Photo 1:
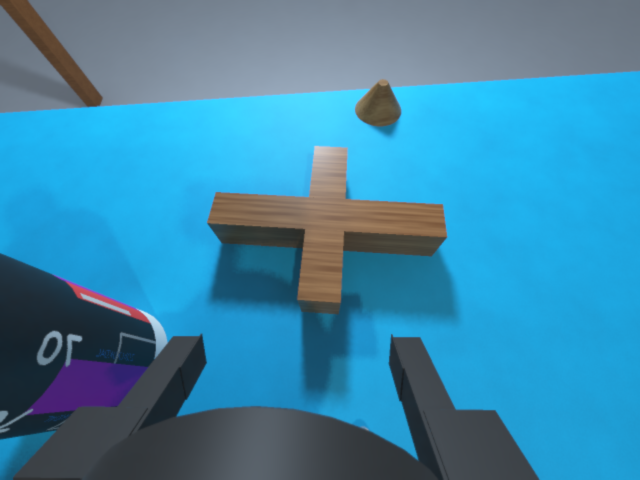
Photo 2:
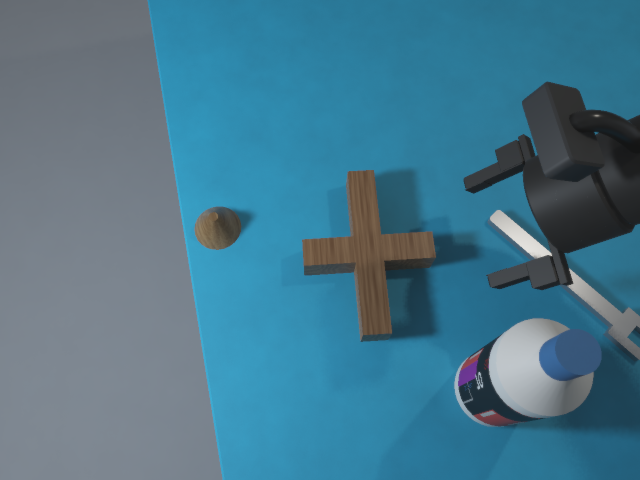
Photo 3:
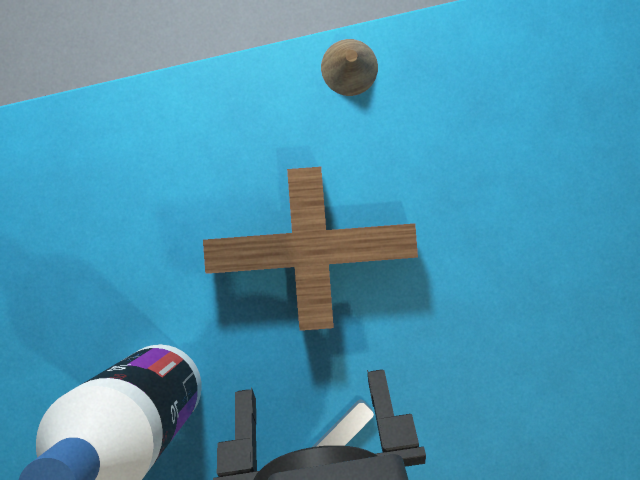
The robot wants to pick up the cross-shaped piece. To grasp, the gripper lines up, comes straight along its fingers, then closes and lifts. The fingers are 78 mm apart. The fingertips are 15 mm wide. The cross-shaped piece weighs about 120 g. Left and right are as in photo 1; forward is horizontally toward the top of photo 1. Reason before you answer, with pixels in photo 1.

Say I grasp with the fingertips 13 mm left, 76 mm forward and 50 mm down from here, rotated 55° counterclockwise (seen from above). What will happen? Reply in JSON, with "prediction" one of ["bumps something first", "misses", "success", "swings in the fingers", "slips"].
Open fingertips: (250, 283) and (320, 200)
Their height above the table: 21 mm
Way in: a finger hits the cross-shaped piece at (344, 206).
Answer: {"prediction": "bumps something first"}
